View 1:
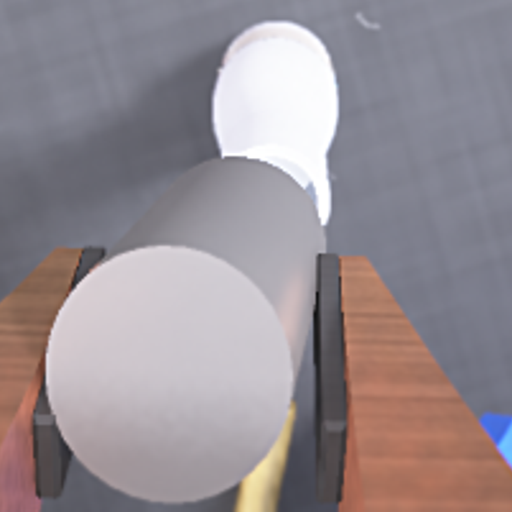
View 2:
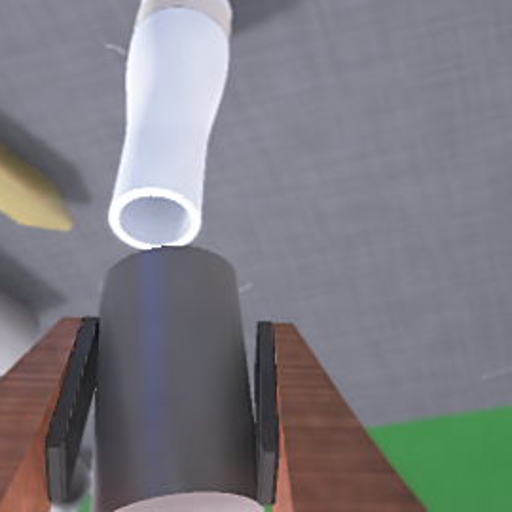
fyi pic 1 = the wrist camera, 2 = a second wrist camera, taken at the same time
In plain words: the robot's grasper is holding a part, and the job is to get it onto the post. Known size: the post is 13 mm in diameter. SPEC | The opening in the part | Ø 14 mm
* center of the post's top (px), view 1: (270, 203)
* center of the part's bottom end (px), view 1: (237, 246)
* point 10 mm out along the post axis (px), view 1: (269, 239)
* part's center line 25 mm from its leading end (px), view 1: (179, 352)
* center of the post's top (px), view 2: (154, 221)
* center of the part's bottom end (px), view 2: (169, 284)
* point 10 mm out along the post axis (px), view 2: (146, 277)
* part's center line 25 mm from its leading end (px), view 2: (177, 489)
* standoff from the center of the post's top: 11.3 mm
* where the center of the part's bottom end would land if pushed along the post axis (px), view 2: (176, 220)
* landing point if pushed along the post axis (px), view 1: (242, 204)

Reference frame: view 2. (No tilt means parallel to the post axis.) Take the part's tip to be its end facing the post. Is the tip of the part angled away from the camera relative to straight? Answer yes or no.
no

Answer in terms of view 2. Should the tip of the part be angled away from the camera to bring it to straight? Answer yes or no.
yes

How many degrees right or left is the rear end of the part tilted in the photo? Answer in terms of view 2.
7.9° right.

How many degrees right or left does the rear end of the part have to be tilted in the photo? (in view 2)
7.9° left.

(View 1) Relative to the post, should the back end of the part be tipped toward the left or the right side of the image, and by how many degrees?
Toward the right side, 7.6 degrees

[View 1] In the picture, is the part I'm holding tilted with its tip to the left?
No
